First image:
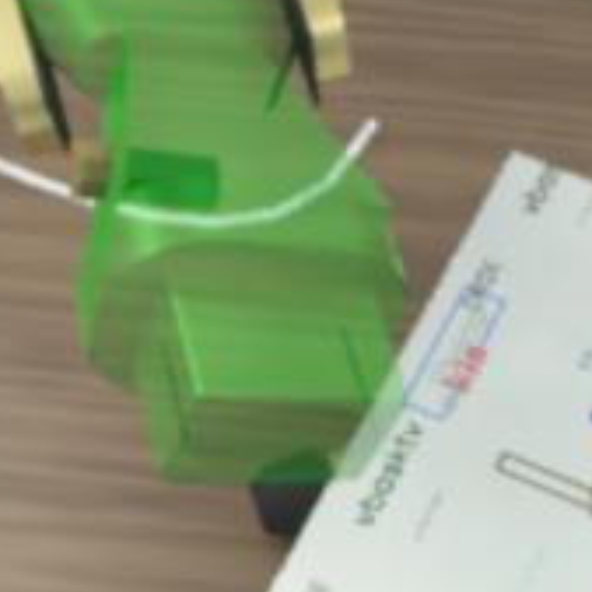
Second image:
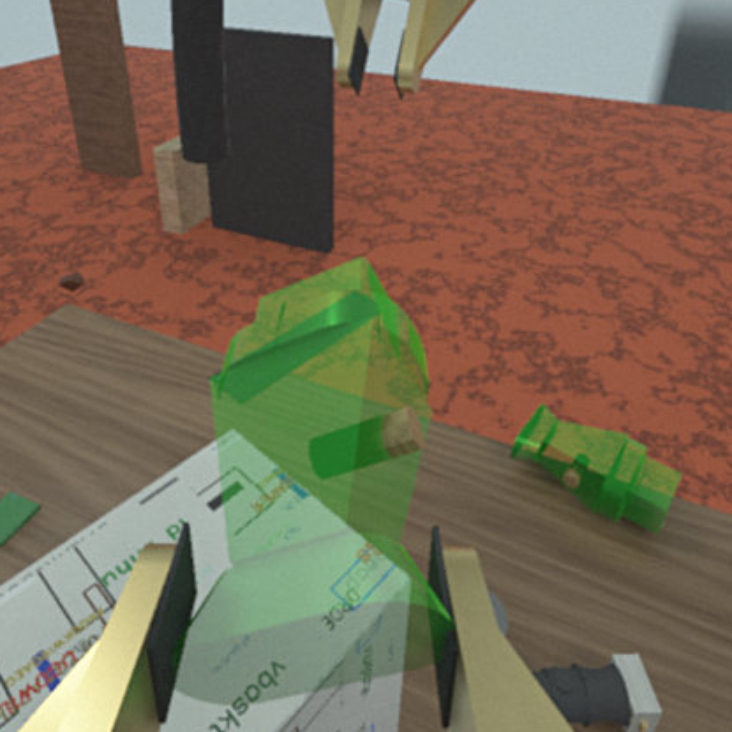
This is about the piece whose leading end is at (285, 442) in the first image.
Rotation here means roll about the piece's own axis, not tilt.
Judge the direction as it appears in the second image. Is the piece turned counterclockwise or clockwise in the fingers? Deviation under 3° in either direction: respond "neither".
counterclockwise
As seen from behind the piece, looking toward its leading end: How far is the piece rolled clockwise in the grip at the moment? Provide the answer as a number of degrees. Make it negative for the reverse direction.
-27
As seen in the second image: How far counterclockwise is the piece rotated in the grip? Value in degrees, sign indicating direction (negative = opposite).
+27
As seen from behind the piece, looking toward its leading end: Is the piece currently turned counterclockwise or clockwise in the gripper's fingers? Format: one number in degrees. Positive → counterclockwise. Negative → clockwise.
+27
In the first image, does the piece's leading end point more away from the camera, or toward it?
toward
